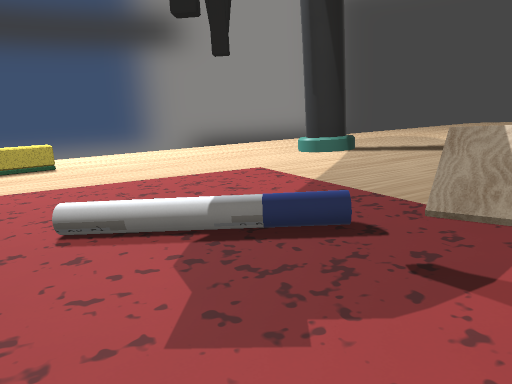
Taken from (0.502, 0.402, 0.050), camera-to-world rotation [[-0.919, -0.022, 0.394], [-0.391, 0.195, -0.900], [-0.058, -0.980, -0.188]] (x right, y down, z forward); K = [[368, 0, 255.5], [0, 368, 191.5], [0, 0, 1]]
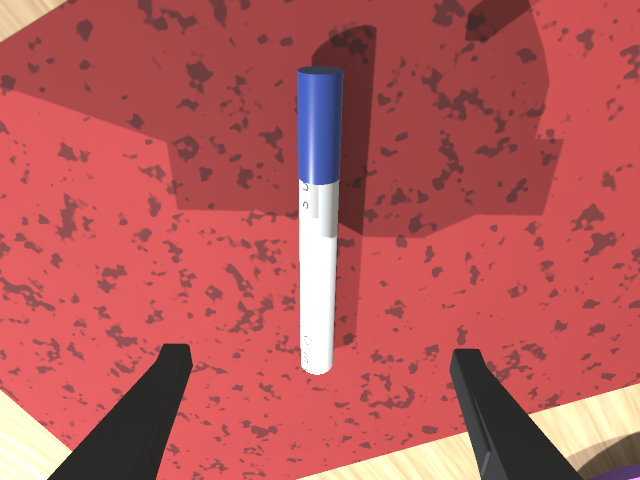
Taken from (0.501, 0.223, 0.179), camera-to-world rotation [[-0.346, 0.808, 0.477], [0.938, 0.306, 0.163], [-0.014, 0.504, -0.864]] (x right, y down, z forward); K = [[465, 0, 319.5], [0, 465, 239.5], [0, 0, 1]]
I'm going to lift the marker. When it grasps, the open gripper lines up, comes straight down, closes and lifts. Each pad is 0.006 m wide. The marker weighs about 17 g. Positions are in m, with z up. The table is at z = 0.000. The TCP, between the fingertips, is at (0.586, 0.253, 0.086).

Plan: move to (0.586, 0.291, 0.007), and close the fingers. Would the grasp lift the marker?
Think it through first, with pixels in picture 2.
Open fingertips: (324, 245) and (487, 248)
Their height above the table: 0.007 m
Way in: a finger hits the marker at (317, 248).
Answer: No
